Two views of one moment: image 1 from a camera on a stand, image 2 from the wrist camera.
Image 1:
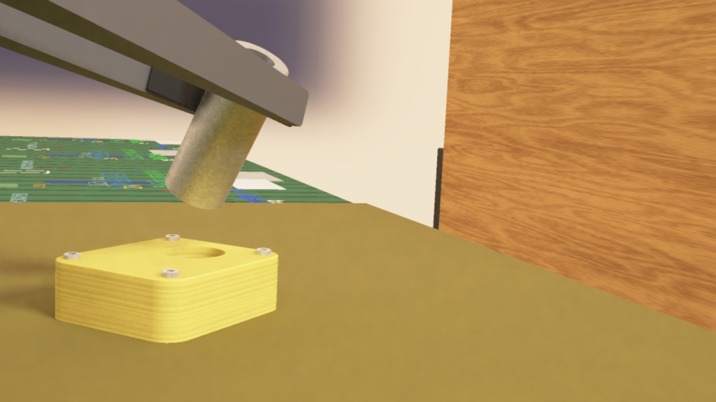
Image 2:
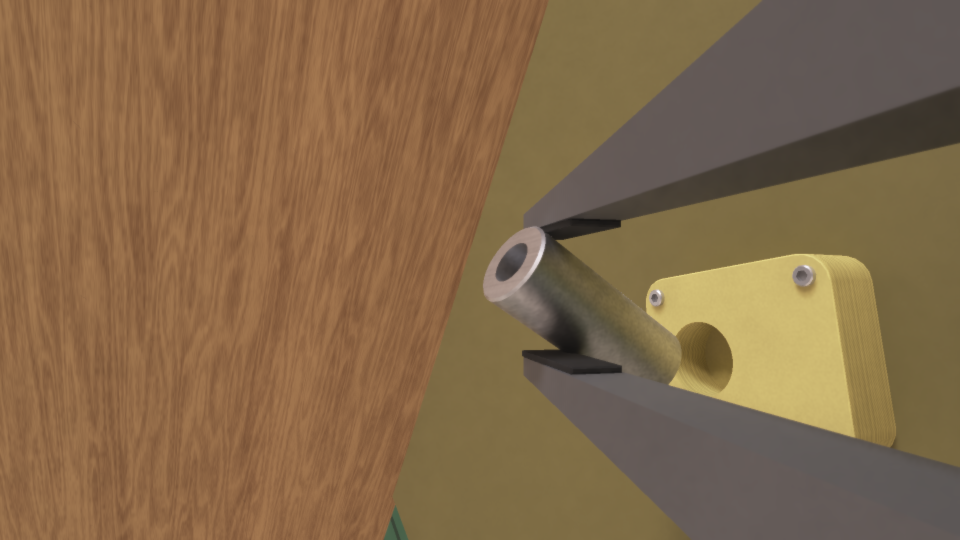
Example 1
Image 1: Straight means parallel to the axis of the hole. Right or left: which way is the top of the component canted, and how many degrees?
Right, 21 degrees

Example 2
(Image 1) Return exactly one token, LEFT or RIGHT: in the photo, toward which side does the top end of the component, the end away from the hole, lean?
RIGHT

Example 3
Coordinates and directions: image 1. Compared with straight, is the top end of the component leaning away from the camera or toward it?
Toward

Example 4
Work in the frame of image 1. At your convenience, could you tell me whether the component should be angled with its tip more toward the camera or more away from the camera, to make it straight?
Toward

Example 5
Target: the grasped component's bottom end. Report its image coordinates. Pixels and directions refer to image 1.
x=194, y=190

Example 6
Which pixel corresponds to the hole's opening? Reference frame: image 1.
x=192, y=252

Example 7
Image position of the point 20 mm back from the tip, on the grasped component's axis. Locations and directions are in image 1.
x=219, y=138

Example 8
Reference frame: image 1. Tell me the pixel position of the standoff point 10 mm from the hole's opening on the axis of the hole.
x=193, y=221

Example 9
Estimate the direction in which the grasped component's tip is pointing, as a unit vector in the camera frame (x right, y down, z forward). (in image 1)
[-0.46, 0.79, 0.40]

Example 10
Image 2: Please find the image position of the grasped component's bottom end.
x=648, y=363

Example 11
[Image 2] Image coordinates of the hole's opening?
x=700, y=359

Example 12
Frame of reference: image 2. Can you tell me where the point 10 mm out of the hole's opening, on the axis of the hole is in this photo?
x=674, y=361

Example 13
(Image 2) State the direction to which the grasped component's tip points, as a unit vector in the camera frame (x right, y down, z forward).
[0.74, 0.53, 0.41]

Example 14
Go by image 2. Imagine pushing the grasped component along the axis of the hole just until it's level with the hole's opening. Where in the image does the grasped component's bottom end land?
x=699, y=359

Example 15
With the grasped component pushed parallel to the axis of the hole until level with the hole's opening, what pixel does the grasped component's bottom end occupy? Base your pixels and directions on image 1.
x=193, y=251
